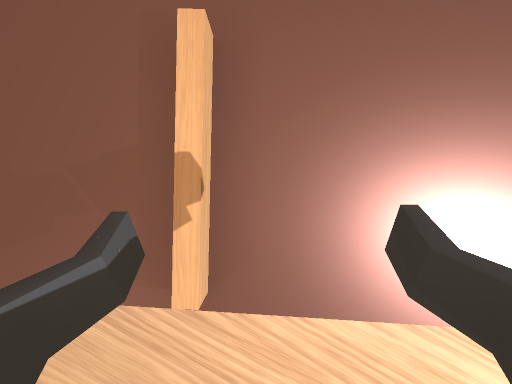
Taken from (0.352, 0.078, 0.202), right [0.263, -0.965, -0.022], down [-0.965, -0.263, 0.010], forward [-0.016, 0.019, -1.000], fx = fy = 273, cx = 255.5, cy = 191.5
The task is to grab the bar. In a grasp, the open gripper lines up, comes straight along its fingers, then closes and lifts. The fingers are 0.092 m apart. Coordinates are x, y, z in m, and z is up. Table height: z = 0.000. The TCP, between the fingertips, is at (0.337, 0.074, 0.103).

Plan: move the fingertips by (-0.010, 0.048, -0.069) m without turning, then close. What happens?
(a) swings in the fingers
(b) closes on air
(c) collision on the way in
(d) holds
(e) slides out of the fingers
d

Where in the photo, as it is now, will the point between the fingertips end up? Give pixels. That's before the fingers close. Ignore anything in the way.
(183, 209)

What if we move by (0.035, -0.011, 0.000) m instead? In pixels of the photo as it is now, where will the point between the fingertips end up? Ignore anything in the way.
(317, 146)

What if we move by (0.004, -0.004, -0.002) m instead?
(276, 222)

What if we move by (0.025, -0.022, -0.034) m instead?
(319, 182)

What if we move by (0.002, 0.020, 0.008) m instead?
(205, 215)

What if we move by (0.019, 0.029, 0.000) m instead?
(200, 159)

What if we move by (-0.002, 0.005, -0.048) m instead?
(252, 219)

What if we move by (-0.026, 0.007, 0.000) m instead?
(226, 295)

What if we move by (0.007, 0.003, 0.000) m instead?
(259, 210)
